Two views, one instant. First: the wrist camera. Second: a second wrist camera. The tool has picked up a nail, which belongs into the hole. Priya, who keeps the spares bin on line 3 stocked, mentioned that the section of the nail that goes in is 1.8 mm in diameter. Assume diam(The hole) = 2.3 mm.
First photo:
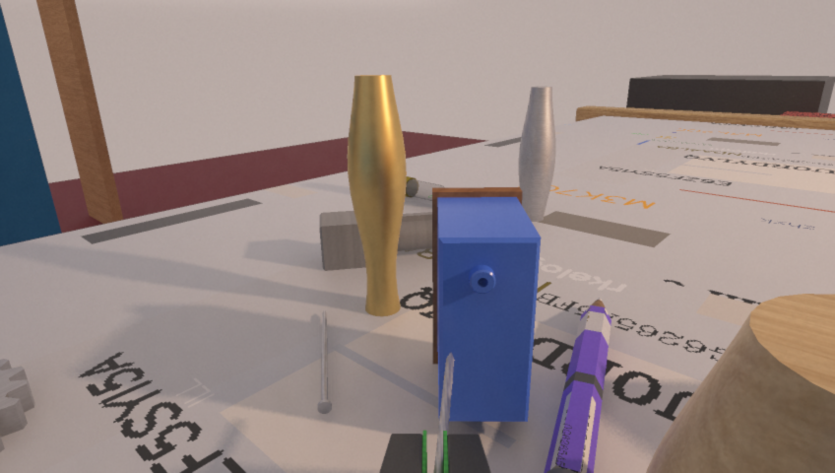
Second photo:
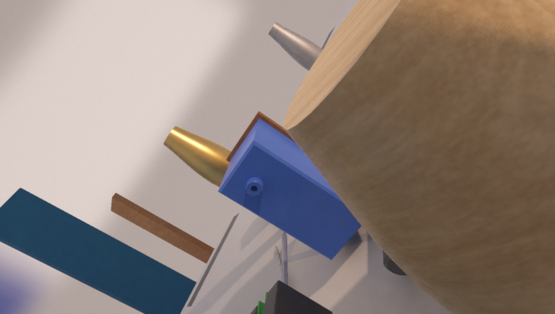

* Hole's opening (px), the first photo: (482, 282)
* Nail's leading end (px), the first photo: (450, 352)
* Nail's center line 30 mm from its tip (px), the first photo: (440, 455)
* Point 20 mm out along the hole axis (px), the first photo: (493, 329)
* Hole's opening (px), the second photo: (254, 188)
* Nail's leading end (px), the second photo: (284, 231)
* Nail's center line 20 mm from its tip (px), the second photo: (284, 274)
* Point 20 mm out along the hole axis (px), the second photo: (249, 219)
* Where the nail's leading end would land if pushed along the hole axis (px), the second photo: (284, 229)
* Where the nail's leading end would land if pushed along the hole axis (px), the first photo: (450, 349)

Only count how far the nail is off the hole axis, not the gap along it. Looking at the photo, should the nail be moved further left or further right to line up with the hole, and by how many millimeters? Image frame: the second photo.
Further left, 10.9 mm

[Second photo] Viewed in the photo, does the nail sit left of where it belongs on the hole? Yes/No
No

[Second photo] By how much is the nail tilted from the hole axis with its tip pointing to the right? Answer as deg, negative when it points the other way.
0

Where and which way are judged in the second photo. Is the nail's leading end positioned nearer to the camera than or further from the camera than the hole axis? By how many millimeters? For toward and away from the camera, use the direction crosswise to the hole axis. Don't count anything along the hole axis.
Further, 14.8 mm

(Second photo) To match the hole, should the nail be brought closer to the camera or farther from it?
Closer
